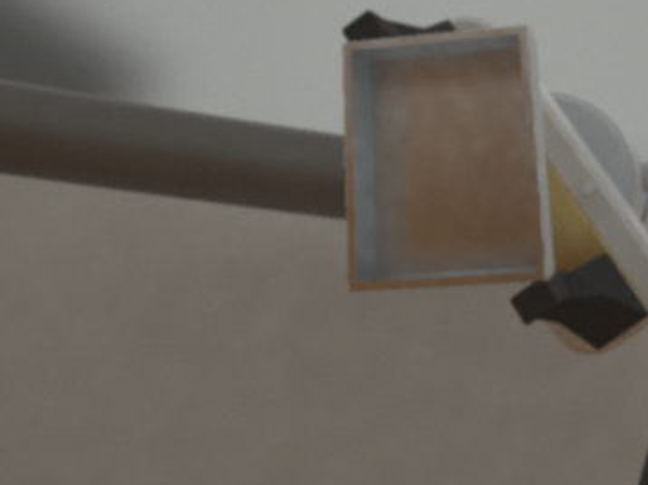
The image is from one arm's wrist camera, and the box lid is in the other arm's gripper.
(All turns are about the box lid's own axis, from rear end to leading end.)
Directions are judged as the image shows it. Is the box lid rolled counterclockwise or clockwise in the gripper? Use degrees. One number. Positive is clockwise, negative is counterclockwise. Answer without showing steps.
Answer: +30
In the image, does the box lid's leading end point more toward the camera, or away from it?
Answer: Toward
